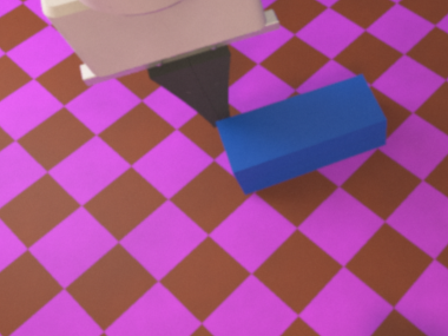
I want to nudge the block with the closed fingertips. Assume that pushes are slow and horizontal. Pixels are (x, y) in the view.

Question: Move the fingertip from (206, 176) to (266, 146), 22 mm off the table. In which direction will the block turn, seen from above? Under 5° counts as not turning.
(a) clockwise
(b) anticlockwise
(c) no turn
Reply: c
